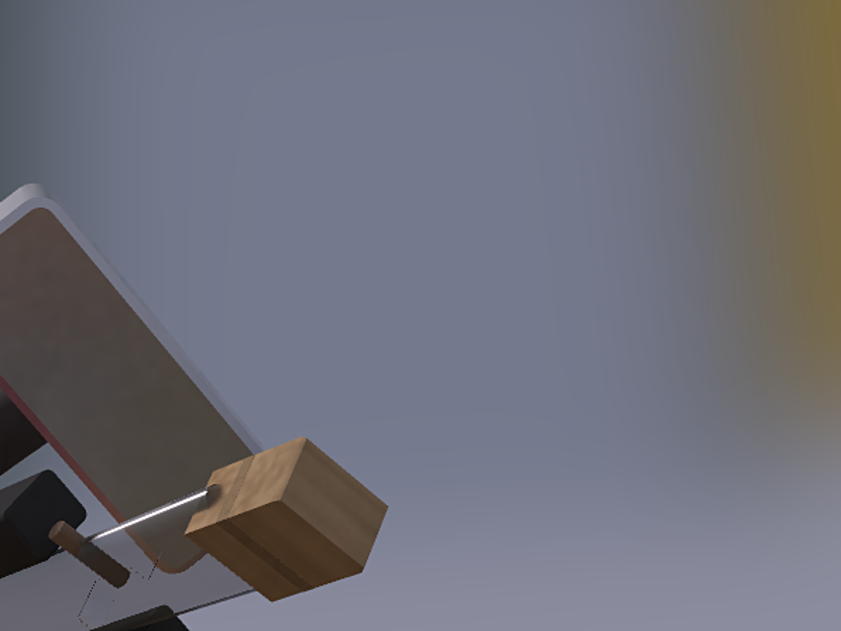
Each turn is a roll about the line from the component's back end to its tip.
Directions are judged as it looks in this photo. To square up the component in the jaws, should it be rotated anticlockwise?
No
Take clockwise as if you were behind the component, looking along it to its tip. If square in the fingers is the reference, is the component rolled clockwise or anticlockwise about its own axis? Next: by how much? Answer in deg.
Clockwise, 14.5°
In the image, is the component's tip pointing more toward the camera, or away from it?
Toward
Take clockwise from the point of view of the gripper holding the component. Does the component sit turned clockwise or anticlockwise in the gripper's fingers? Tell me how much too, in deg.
Clockwise, 14.5°
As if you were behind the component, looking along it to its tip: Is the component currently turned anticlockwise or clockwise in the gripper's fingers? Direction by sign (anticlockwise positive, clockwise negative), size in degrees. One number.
-14.5
